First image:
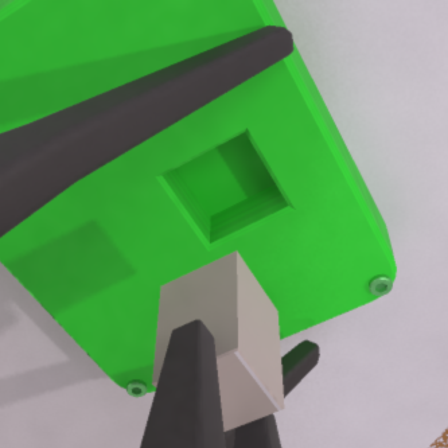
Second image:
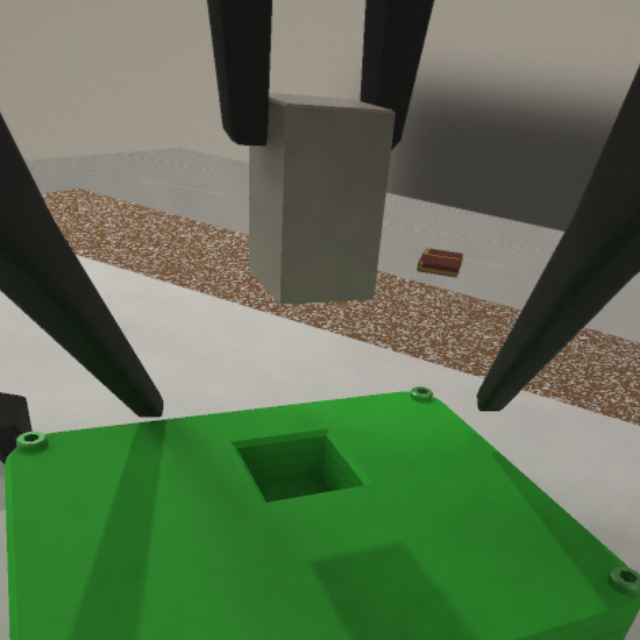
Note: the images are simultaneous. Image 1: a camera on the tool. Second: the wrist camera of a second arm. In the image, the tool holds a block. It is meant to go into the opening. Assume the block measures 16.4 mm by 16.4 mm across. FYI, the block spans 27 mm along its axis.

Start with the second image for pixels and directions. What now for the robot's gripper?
It's lined up and straight, so push it straight in.
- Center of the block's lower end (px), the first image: (220, 297)
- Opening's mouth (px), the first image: (226, 193)
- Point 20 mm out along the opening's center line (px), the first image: (226, 246)
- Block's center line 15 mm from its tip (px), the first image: (219, 350)
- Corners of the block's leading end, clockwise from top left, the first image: (160, 285), (236, 249), (277, 310), (205, 341)
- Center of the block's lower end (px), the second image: (309, 286)
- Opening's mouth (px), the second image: (299, 462)
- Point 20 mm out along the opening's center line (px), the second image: (304, 372)
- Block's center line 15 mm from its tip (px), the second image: (315, 189)
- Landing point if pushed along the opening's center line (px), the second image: (299, 465)
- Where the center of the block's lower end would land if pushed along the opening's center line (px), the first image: (220, 194)
